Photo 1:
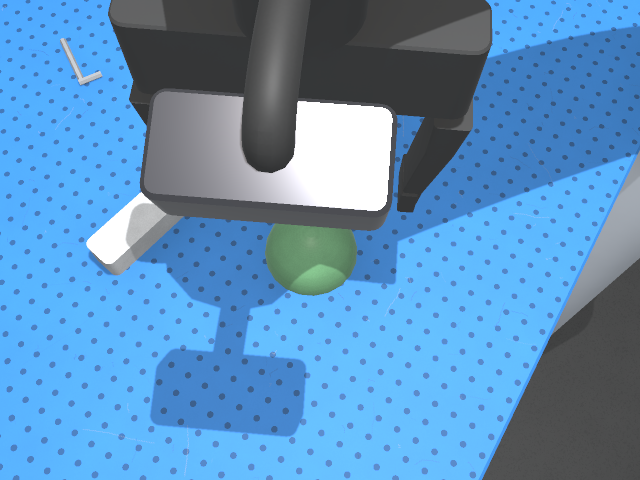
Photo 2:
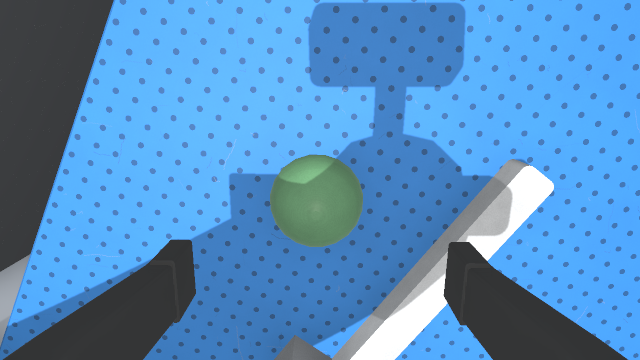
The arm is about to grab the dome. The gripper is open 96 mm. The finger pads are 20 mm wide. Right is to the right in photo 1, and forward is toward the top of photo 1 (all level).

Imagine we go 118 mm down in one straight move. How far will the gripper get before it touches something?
About 106 mm
